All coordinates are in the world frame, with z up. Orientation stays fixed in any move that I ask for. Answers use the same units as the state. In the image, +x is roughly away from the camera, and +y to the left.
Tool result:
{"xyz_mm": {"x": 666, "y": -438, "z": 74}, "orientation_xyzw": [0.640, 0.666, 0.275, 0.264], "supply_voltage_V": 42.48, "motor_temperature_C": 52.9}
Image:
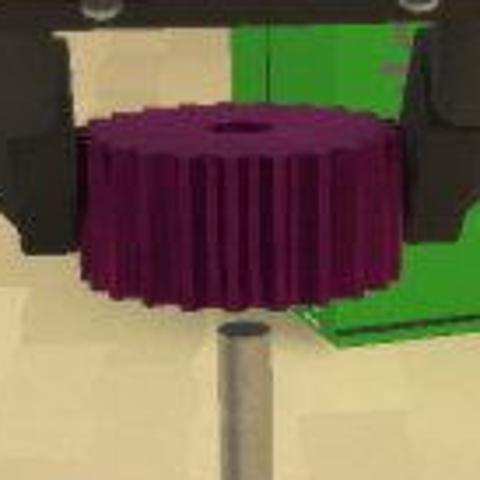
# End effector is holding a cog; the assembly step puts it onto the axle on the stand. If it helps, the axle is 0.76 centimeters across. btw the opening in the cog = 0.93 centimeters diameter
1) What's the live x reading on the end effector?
666
